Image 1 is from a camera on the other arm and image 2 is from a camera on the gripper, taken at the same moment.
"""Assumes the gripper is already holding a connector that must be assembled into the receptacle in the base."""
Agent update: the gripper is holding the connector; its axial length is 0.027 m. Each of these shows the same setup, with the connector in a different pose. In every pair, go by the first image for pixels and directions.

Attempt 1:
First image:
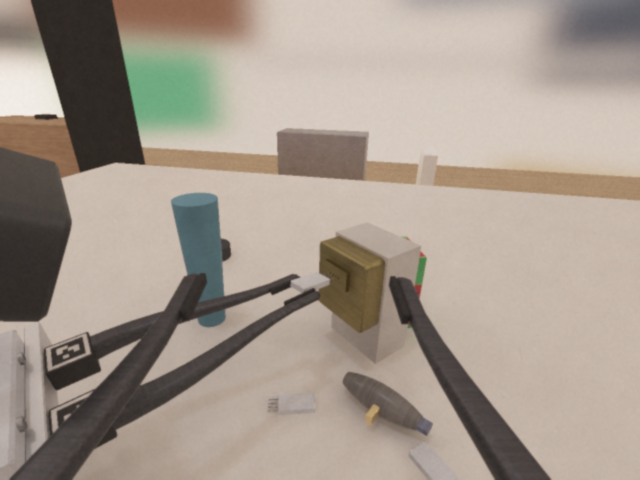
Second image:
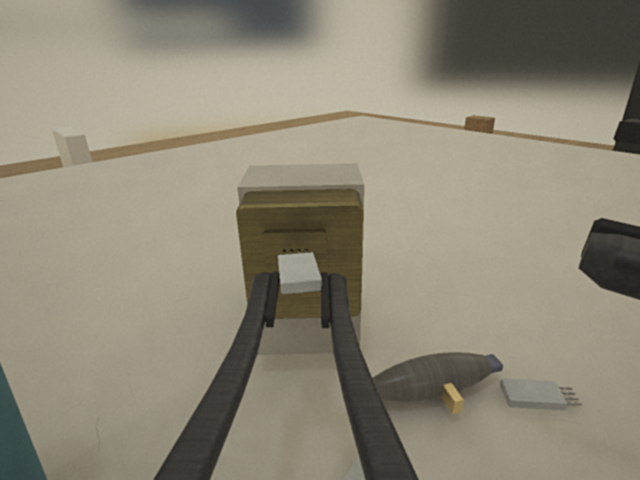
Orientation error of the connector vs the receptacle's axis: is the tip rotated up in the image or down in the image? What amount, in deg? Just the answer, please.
0.5° down
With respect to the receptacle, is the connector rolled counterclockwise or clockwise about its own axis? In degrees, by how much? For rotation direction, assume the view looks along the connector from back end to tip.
0.2° counterclockwise
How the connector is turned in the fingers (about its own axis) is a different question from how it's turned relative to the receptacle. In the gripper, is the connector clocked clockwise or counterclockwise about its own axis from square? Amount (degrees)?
3.3° counterclockwise
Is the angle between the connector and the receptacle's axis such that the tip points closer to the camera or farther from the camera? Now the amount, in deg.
9.9° farther
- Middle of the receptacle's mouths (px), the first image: (334, 275)
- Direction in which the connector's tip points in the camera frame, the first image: [0.71, -0.19, 0.68]

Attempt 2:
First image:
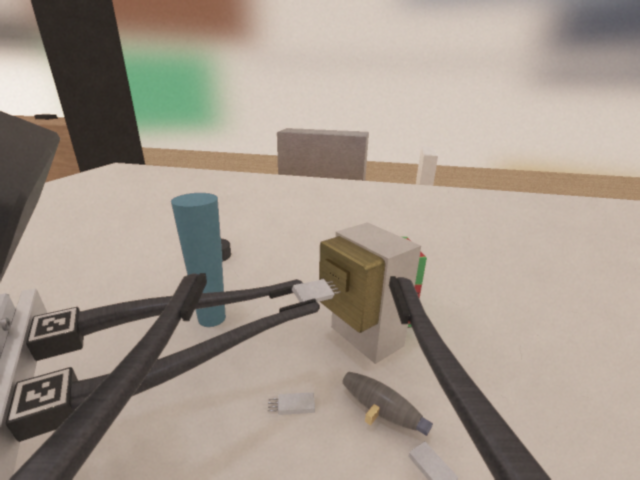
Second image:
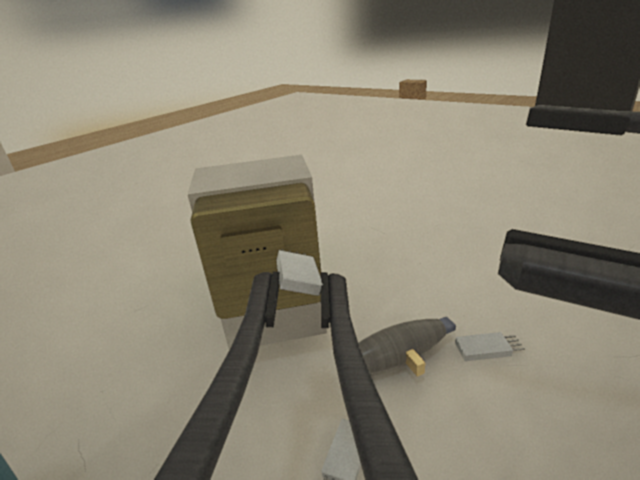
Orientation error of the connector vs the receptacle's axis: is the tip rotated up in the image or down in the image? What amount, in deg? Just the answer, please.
7.4° down
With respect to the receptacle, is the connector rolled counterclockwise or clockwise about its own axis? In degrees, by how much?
21.2° clockwise
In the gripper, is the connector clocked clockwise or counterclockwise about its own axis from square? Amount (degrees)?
13.7° clockwise
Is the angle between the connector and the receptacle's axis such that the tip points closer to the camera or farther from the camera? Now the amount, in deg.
5.8° farther
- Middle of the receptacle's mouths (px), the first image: (334, 275)
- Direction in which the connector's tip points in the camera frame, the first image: [0.79, -0.10, 0.60]

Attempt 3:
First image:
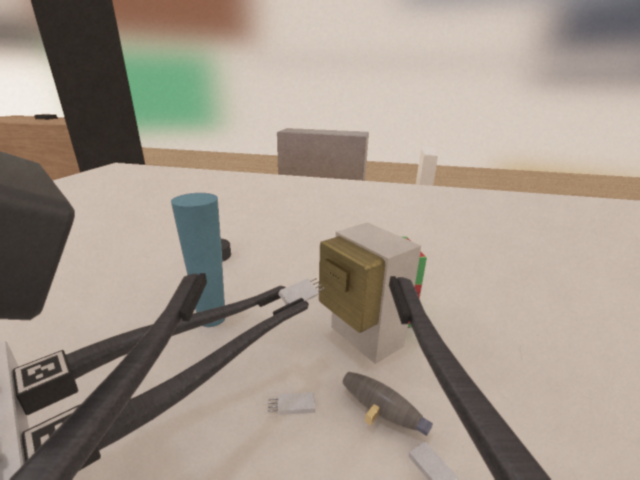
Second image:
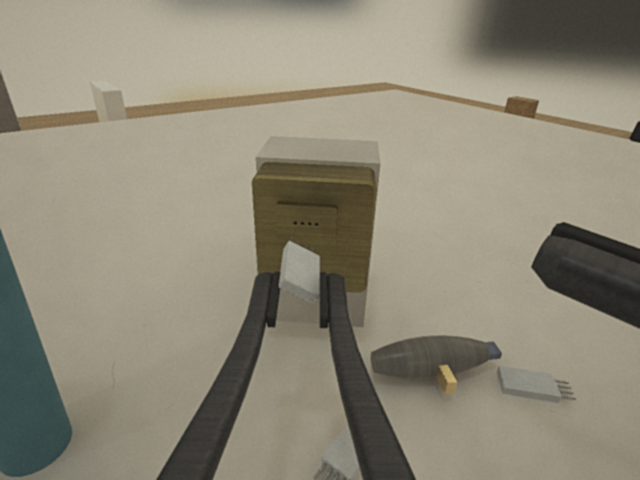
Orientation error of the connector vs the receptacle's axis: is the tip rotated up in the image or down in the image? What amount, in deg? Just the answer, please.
3.2° up
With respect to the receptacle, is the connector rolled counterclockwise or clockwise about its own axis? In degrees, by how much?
29.3° clockwise
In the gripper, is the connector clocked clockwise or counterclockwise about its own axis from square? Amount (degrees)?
29.3° clockwise
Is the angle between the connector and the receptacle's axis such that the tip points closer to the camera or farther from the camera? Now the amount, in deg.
4.4° farther
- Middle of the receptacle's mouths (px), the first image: (334, 275)
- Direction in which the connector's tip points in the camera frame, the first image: [0.74, -0.28, 0.61]

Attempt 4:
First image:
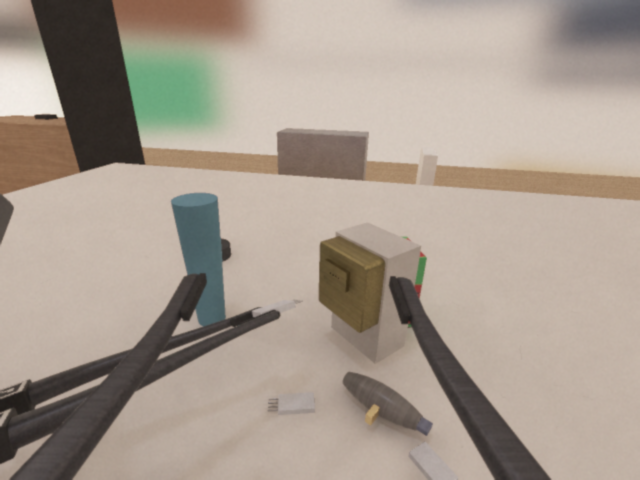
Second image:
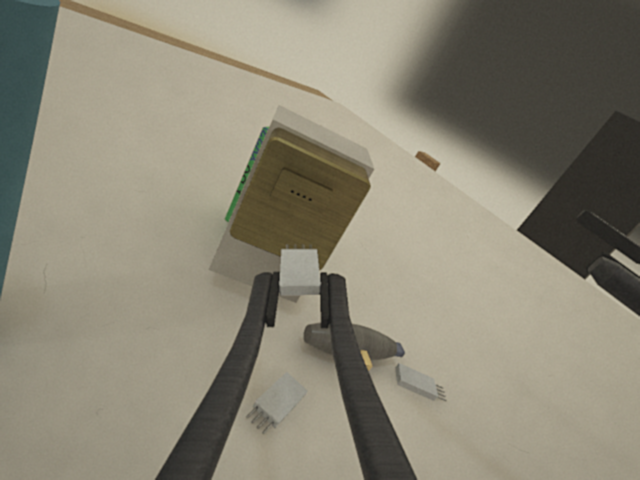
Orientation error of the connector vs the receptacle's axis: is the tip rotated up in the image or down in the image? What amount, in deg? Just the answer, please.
2.1° down
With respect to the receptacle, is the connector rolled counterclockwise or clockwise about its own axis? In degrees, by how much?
24.9° counterclockwise
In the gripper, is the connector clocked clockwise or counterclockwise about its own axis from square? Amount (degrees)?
0.1° counterclockwise
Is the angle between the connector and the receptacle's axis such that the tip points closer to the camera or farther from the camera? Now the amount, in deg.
3.4° farther
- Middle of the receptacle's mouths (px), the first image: (334, 275)
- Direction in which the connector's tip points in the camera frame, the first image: [0.79, -0.20, 0.59]
